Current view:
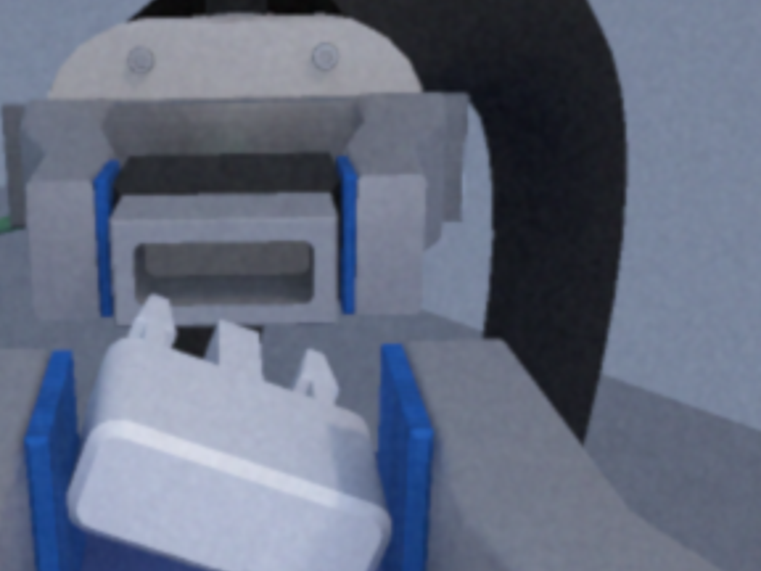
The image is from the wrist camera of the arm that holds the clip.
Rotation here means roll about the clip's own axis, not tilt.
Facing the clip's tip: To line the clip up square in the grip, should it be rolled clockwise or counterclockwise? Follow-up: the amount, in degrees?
22 deg clockwise
